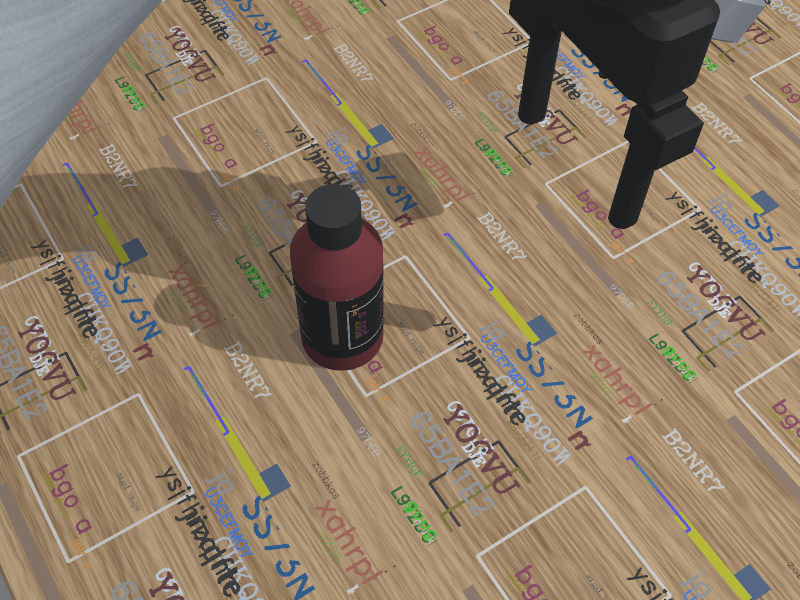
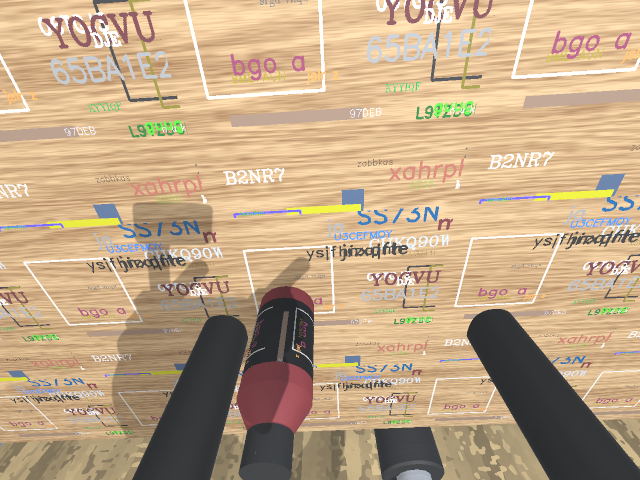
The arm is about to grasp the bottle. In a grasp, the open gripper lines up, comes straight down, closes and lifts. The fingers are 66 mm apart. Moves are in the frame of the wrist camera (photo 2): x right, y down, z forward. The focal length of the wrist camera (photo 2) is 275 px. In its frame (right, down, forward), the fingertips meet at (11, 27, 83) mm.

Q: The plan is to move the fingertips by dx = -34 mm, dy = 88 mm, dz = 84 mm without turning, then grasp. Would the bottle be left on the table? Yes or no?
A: No

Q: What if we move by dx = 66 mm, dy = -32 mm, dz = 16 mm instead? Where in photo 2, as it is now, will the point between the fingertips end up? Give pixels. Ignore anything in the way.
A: (535, 223)

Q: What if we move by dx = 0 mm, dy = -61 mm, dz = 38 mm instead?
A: (345, 162)

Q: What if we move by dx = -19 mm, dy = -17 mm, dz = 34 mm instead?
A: (301, 263)

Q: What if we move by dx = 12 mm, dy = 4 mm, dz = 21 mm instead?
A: (380, 320)

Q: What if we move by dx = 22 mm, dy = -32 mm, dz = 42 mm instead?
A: (391, 227)

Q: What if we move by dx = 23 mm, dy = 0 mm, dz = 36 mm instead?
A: (398, 301)

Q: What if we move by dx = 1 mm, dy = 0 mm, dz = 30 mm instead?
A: (350, 305)

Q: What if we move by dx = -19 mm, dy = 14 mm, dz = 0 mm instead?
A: (293, 375)
